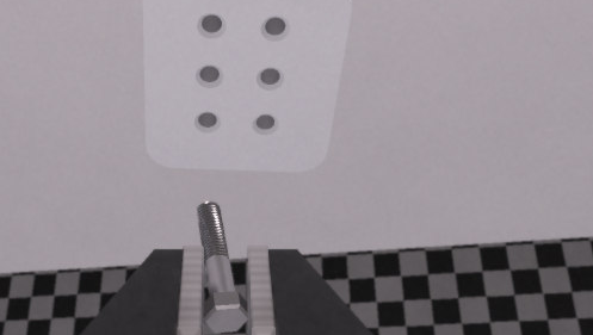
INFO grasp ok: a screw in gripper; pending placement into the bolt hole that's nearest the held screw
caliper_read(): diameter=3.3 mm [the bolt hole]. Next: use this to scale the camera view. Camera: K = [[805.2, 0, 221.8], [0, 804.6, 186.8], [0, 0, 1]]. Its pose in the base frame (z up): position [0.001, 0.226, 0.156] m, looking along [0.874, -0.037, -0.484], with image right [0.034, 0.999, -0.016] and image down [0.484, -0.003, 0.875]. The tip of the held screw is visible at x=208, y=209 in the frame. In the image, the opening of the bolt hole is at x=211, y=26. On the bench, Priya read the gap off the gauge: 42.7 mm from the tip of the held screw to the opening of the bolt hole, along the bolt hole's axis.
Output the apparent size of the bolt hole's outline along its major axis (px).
20 px

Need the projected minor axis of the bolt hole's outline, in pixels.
18 px

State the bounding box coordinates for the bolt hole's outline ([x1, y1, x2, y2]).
[201, 17, 221, 35]

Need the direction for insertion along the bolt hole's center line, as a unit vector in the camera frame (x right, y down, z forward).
[0.00, -0.66, 0.75]

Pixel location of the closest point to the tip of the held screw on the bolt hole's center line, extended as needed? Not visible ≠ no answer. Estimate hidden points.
x=208, y=204

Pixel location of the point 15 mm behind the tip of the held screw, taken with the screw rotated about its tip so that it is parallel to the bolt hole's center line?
x=206, y=302

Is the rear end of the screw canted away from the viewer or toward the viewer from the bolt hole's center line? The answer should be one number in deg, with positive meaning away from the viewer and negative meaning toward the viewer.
1

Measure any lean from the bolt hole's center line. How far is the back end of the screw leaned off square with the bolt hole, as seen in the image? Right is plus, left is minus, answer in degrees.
7°

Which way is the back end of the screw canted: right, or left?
It's canted right.

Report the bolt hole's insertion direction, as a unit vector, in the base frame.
[0.33, -0.03, -0.94]

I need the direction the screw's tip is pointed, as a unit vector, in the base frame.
[0.30, -0.15, -0.94]

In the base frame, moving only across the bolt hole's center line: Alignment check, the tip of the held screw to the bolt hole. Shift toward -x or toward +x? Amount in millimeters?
-x, 0.8 mm

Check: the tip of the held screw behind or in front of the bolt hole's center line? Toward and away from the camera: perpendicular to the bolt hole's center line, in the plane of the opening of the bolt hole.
Behind

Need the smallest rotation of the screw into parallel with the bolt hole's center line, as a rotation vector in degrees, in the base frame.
[7, -2, 3]
